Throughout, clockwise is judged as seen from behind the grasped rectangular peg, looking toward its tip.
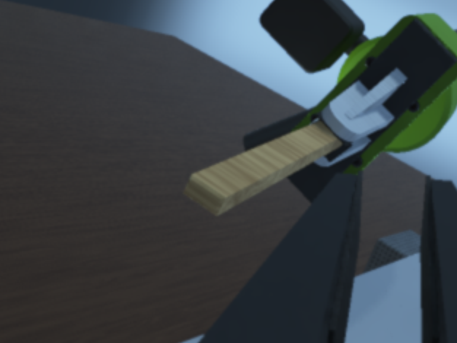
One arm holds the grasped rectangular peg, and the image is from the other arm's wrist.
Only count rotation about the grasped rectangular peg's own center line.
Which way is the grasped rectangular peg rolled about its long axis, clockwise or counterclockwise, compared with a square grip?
Clockwise
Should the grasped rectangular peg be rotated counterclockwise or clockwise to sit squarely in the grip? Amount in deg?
Counterclockwise, 16 degrees
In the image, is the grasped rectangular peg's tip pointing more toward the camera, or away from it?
Toward
